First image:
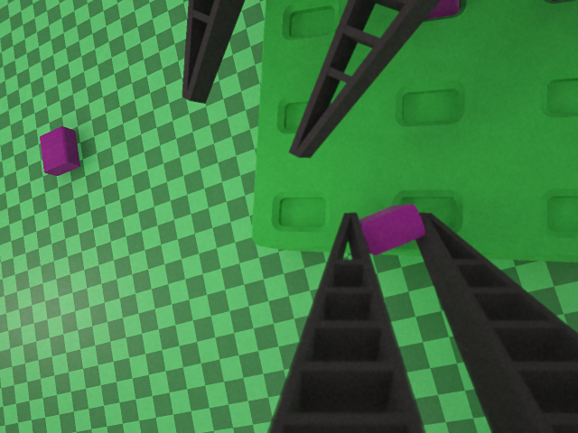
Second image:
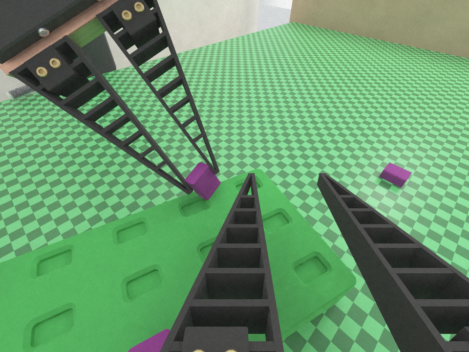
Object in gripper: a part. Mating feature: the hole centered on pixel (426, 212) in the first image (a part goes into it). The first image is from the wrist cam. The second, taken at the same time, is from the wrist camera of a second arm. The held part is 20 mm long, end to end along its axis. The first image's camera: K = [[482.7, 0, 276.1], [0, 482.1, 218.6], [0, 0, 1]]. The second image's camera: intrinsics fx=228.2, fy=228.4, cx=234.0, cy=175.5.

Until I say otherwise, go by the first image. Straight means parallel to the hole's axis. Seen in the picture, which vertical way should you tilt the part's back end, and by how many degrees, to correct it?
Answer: Up, 8°
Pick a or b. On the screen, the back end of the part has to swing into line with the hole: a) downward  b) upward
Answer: b
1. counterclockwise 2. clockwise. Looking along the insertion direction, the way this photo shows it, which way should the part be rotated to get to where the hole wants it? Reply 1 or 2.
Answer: 2
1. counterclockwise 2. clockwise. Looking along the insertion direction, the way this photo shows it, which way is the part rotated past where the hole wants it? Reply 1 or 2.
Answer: 1
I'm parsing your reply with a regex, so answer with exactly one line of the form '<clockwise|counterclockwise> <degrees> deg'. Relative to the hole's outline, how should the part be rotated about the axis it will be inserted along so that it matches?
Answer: clockwise 24 deg
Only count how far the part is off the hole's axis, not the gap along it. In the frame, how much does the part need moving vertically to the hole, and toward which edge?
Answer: 4.7 mm, toward the top edge
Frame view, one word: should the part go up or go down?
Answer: up
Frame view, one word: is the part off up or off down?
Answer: down
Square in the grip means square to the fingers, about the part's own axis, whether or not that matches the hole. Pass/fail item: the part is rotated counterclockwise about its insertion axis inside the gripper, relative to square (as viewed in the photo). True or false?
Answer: True
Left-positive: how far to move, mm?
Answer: -14.8 mm
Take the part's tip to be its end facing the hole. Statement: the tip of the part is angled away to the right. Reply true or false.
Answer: false
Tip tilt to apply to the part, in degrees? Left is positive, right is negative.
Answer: -22°
